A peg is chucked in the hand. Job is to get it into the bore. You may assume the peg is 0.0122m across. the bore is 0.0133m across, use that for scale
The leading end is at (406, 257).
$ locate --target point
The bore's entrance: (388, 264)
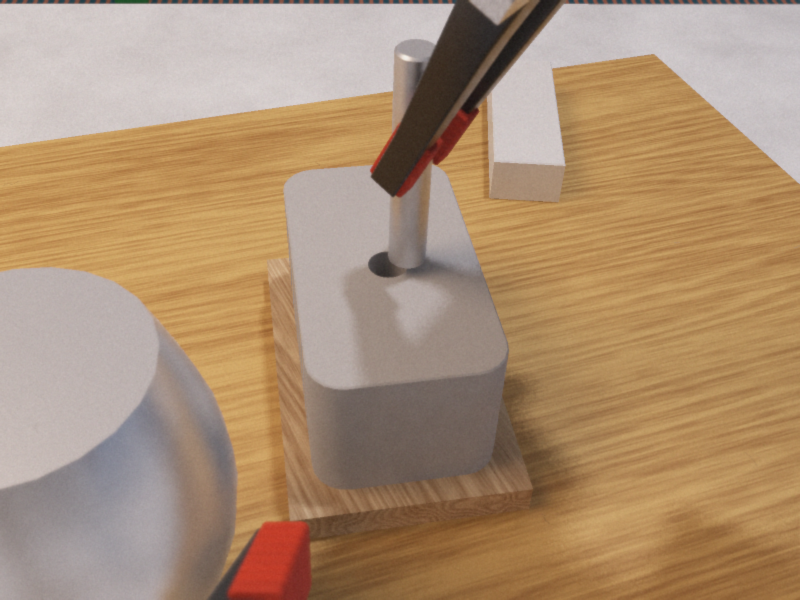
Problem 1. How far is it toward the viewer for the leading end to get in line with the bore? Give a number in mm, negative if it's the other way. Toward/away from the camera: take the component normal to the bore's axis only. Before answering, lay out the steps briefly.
Leading end at (406, 257), bore at (388, 264)
Gap along the axis ≈ 3.5 mm
Pushed straight in, it lands at (406, 265)
Its miss has a component of 1.0 px toward the viewer
Scale that way ≈ 1.99 px/mm
Offset = 1.0 / 1.99 = 0.5 mm
So: -0.5
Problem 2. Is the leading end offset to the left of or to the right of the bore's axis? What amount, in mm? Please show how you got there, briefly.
Leading end at (406, 257), bore at (388, 264)
Gap along the axis ≈ 3.5 mm
Pushed straight in, it lands at (406, 265)
Its miss has a component of 18.5 px to the right
Scale that way ≈ 3.05 px/mm
Offset = 18.5 / 3.05 = 6.1 mm
So: right, 6.1 mm
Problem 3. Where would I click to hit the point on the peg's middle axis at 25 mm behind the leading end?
(409, 195)
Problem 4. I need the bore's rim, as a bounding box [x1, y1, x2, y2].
[367, 251, 408, 277]
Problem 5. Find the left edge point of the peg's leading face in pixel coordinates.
(390, 257)
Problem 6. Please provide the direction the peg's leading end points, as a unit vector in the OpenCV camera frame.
[-0.04, 0.73, 0.69]
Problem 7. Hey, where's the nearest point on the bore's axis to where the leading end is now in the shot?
(388, 256)
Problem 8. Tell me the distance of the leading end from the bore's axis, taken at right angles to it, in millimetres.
6.1 mm
